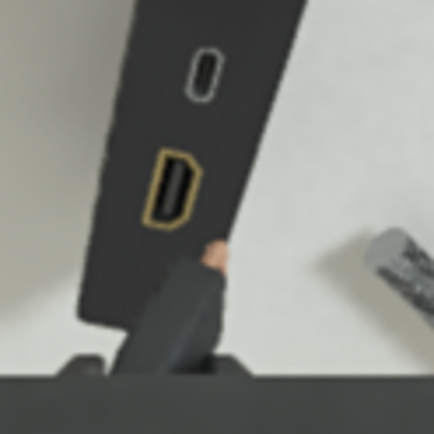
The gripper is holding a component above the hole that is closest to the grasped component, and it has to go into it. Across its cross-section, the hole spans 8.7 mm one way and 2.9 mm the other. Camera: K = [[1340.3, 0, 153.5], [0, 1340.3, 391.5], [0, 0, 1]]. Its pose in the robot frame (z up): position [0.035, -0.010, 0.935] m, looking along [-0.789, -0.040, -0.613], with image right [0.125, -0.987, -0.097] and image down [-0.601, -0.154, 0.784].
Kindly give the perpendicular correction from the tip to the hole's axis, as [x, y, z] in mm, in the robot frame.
[3.3, 5.0, 0.0]

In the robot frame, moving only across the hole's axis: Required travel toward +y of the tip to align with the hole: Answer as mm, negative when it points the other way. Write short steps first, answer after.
Move to the right ≈ -4.7 mm, along [0.08, -1.00, 0.00]
Move away from the viewer ≈ -3.7 mm, along [-1.00, -0.08, 0.00]
y: -4.7 × -1.0 + -3.7 × -0.08 = 5.0 mm
So: +5.0

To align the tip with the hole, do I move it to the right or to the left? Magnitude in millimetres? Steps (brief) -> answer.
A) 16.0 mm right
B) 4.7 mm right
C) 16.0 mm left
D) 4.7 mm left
Tip at (219, 264), hole at (204, 75)
Gap along the axis ≈ 33.0 mm
Pushed straight in, it lands at (234, 98)
Its miss has a component of 32.8 px to the right
Scale that way ≈ 6.97 px/mm
Offset = 32.8 / 6.97 = 4.7 mm
So: D

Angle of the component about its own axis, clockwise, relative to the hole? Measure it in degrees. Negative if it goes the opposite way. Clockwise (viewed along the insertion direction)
-10

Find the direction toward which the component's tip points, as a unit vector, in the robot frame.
[-0.04, -0.31, -0.95]

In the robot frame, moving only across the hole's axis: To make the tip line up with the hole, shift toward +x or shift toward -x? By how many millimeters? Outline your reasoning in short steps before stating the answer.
Move to the right ≈ -4.7 mm, along [0.08, -1.00, 0.00]
Move away from the viewer ≈ -3.7 mm, along [-1.00, -0.08, 0.00]
x: -4.7 × 0.08 + -3.7 × -1.0 = 3.3 mm
So: 3.3 mm +x

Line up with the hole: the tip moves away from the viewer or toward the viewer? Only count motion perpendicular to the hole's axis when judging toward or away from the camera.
toward

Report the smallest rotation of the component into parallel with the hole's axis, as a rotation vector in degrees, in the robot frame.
[18, -2, 0]

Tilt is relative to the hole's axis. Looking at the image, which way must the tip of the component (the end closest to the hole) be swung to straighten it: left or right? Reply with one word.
left

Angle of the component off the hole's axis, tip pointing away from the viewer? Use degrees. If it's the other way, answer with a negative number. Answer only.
+4

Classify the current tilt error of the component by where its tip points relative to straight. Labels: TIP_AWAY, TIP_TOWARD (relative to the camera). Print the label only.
TIP_AWAY

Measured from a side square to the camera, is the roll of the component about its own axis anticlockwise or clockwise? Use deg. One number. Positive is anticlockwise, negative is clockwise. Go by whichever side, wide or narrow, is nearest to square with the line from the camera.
+19

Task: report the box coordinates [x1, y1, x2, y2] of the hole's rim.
[190, 50, 218, 99]

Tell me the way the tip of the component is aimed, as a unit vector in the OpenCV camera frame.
[0.39, -0.67, 0.63]

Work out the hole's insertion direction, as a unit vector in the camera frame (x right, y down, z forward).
[0.10, -0.78, 0.61]

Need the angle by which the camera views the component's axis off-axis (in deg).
45

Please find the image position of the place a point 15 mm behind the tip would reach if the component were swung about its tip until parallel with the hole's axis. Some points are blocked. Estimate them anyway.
(211, 353)
